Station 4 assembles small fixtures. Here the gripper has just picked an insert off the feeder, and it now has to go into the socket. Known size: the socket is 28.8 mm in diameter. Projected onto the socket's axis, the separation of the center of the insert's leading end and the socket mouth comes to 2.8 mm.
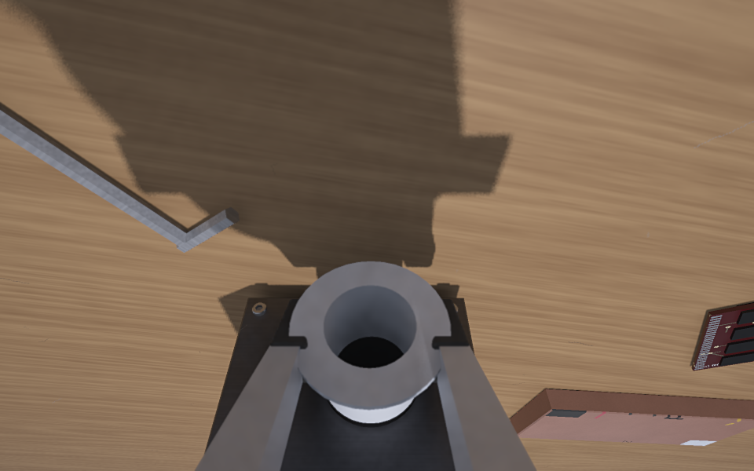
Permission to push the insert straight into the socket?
Yes. It's lined up and straight, so slide it straight in.
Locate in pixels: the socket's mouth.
(371, 375)
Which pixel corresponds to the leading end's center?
(371, 371)
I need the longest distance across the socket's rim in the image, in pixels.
97
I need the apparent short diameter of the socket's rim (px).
95
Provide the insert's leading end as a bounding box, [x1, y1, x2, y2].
[322, 328, 419, 422]
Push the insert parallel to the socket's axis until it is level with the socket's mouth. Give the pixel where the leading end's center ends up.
(371, 375)
